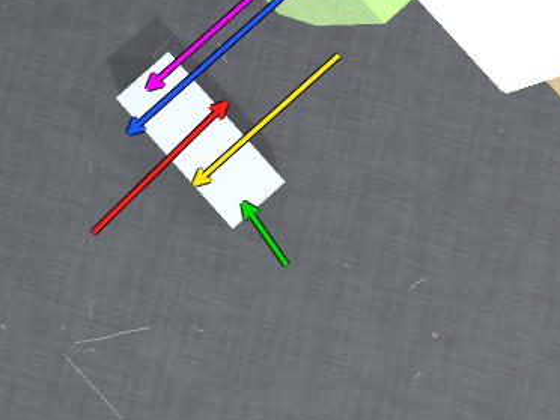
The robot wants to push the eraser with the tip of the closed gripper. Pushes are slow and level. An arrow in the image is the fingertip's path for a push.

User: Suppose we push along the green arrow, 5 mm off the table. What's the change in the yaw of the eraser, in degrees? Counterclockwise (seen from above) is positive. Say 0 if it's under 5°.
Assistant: 0
